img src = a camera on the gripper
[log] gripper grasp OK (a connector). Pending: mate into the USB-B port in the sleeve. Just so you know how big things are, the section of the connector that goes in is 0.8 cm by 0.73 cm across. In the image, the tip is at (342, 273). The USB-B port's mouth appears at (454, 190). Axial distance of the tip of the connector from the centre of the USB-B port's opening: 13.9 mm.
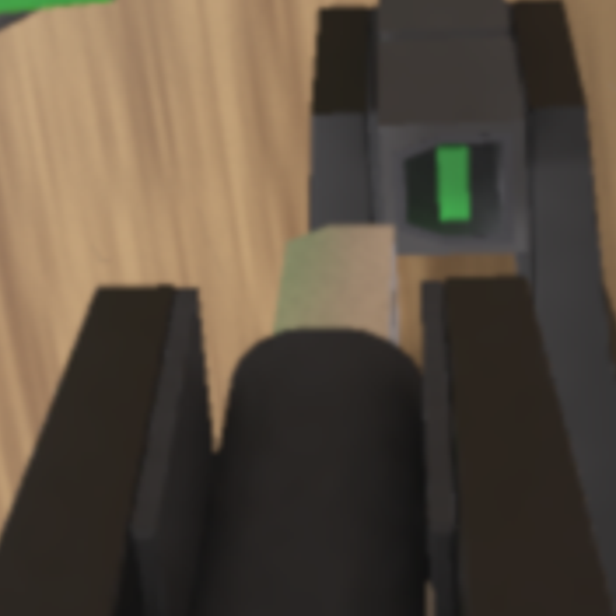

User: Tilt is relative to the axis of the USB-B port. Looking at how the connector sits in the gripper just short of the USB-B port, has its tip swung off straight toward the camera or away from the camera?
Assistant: Its tip has swung 2° toward the camera.
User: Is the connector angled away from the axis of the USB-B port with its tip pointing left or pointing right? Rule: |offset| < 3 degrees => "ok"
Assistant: ok
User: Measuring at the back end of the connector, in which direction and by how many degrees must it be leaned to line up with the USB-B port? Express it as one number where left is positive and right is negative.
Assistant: -2°
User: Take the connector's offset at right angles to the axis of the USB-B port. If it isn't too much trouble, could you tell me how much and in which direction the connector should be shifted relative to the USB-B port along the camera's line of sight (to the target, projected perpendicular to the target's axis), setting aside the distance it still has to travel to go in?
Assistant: 2.9 mm away from the camera
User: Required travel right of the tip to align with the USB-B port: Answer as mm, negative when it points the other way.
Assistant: 8.1
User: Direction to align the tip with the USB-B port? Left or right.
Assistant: Right
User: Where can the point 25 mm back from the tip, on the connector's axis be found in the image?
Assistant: (313, 580)
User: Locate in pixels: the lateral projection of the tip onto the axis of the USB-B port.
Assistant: (462, 308)
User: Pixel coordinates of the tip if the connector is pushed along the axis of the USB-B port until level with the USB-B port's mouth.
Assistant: (347, 158)
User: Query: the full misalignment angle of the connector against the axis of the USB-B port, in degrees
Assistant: 3 degrees
